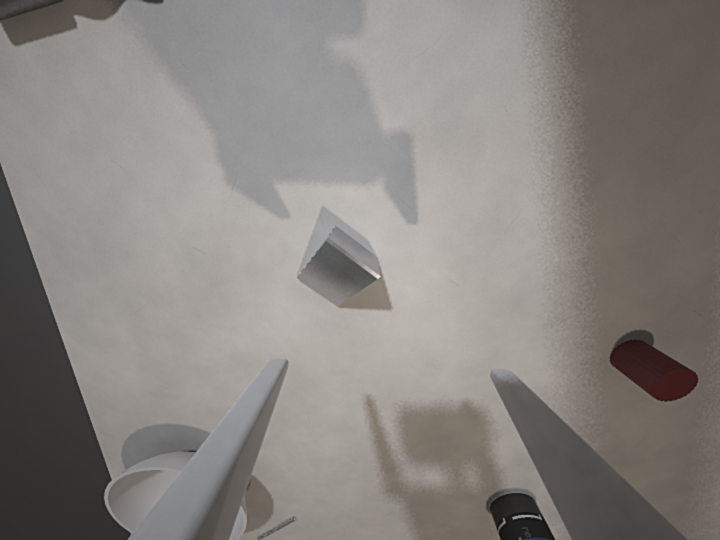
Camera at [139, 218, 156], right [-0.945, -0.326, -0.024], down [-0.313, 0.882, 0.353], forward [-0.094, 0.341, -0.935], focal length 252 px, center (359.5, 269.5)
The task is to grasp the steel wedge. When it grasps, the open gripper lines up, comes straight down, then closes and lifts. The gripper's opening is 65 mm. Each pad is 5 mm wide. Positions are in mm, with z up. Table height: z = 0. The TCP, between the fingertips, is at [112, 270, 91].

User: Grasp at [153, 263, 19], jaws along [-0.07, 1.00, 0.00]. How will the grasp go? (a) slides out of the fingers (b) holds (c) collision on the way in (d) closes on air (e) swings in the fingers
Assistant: a
